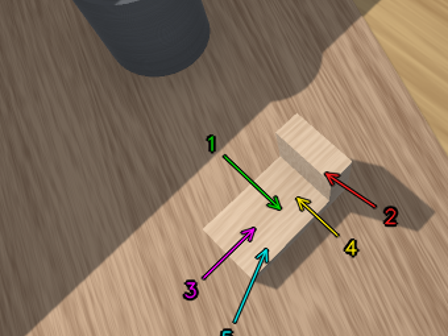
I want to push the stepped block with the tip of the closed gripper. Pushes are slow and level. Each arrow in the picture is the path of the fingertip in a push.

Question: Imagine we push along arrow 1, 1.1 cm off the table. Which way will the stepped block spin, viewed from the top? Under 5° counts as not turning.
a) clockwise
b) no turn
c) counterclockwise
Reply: c
